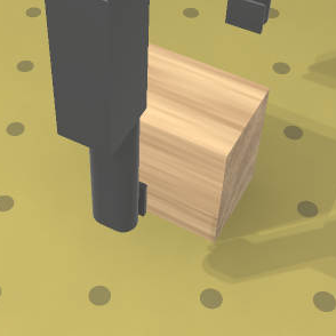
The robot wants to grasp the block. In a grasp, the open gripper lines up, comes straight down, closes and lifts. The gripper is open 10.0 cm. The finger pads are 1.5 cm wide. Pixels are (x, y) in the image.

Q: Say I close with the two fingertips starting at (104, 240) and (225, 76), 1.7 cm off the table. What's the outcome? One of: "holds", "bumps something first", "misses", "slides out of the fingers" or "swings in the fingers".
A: holds
